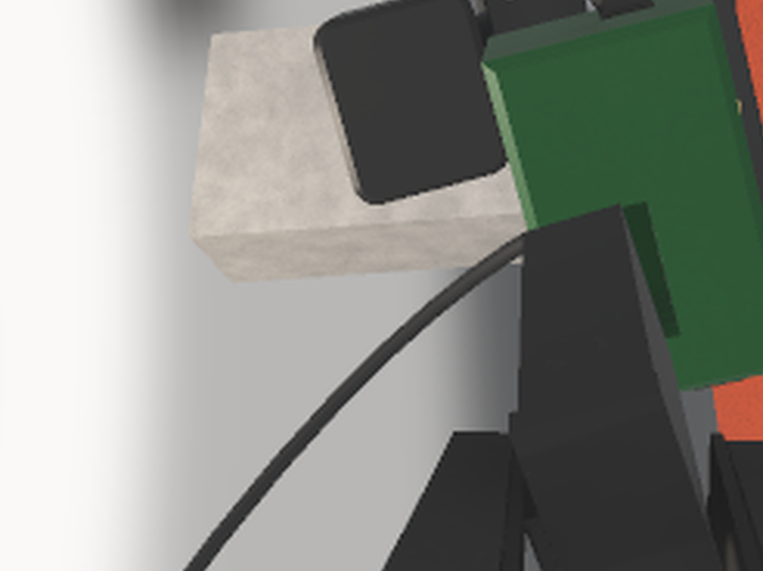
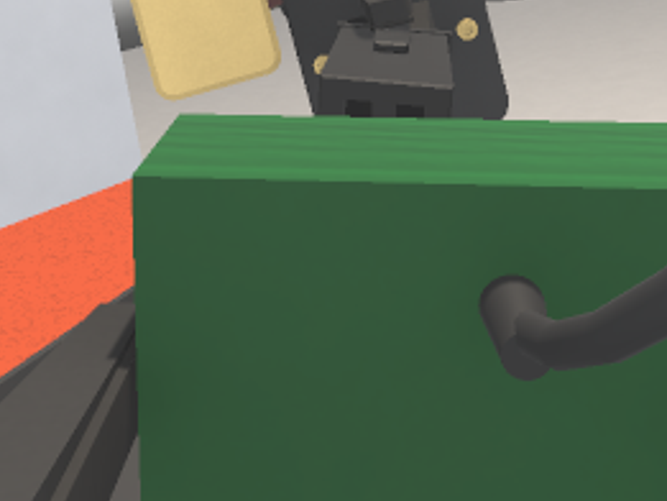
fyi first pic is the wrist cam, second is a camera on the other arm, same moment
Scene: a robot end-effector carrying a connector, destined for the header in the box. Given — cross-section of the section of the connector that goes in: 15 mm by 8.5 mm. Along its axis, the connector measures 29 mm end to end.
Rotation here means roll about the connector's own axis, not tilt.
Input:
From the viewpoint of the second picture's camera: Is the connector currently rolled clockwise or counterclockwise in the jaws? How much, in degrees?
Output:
clockwise, 18°
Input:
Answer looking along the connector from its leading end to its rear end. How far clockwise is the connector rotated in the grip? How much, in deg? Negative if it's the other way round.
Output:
18
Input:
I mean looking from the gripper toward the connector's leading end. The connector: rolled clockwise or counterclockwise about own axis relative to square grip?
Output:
counterclockwise
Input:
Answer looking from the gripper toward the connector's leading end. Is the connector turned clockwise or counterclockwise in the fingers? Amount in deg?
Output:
counterclockwise, 18°
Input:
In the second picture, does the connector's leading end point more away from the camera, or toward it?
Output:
toward
